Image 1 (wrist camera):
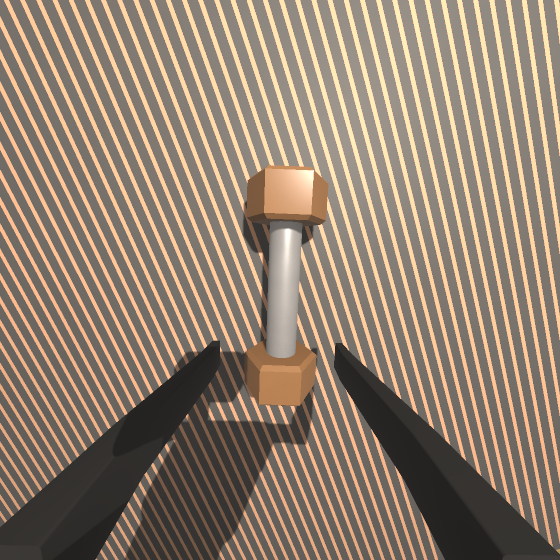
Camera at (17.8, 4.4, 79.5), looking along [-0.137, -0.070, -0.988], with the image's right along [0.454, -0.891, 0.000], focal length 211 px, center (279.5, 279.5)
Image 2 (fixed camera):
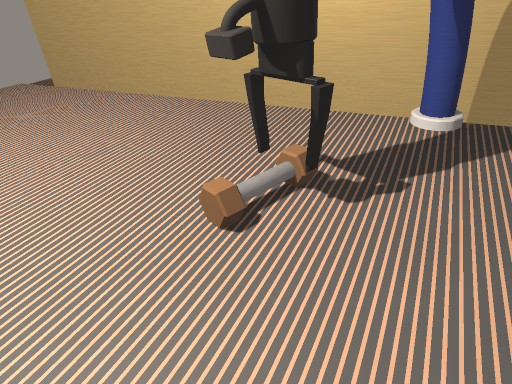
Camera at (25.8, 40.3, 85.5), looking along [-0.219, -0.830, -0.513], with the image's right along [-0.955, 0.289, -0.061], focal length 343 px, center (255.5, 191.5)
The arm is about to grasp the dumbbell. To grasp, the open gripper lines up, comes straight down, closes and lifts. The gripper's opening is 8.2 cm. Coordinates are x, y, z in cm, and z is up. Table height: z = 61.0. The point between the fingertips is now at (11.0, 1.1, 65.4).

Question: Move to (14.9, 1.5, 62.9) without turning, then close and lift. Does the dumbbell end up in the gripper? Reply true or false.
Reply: true
